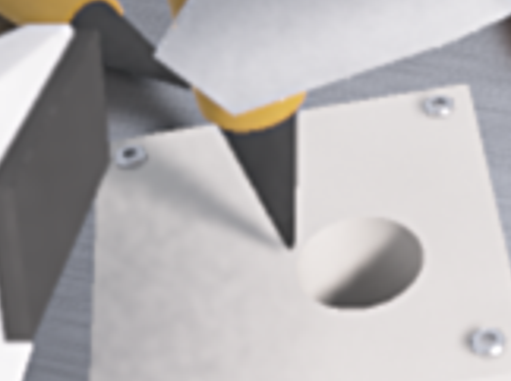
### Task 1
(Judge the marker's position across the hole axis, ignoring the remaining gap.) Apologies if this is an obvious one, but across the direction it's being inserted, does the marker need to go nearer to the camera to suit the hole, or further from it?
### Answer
nearer
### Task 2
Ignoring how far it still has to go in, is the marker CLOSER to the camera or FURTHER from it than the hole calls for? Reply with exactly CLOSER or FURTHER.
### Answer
FURTHER
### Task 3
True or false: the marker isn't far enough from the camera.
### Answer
False
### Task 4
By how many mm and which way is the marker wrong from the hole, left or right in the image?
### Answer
10 mm left
